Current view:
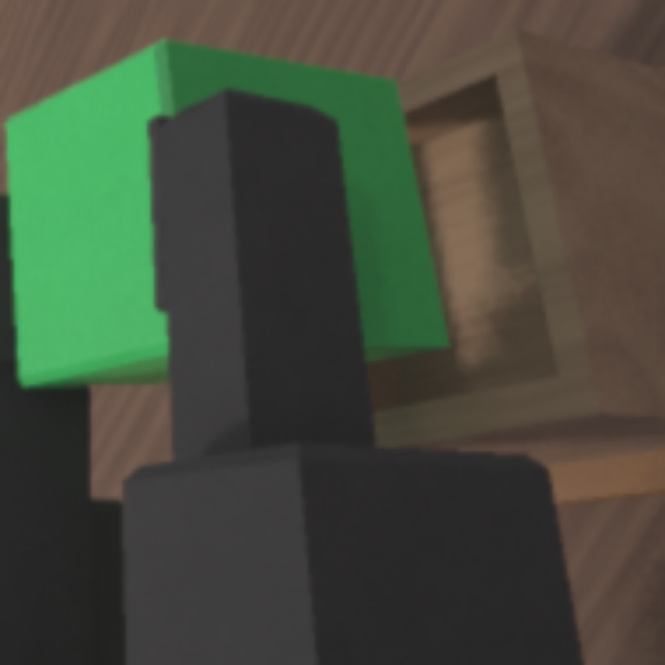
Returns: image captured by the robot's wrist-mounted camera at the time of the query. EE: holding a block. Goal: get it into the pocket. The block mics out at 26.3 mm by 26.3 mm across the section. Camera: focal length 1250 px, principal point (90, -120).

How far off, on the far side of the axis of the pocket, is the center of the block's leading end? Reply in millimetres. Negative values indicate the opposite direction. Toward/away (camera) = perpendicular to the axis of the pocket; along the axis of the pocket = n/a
4.3

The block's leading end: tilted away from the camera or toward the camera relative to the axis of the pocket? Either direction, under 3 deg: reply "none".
Away

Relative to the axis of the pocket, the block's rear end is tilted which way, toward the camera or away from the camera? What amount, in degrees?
Toward, 5 deg

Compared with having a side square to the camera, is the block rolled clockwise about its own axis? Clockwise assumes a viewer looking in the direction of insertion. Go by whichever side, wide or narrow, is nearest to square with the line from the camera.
No

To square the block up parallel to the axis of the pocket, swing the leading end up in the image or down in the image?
Down

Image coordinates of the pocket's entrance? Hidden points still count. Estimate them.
(416, 250)

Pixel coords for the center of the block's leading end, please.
(331, 234)

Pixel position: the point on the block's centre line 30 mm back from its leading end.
(108, 219)

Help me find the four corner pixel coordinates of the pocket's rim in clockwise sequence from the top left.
(308, 155), (495, 73), (558, 375), (340, 419)

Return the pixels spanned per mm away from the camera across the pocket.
6.9

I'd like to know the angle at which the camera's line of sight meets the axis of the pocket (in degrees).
45 deg

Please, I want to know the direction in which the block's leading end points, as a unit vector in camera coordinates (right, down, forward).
[0.80, 0.21, 0.56]

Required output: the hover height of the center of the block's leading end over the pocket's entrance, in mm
8.2 mm

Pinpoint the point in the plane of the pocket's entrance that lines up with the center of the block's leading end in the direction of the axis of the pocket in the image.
(387, 243)

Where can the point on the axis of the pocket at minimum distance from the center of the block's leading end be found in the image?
(359, 241)

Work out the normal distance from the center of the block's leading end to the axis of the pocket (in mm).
4.3 mm
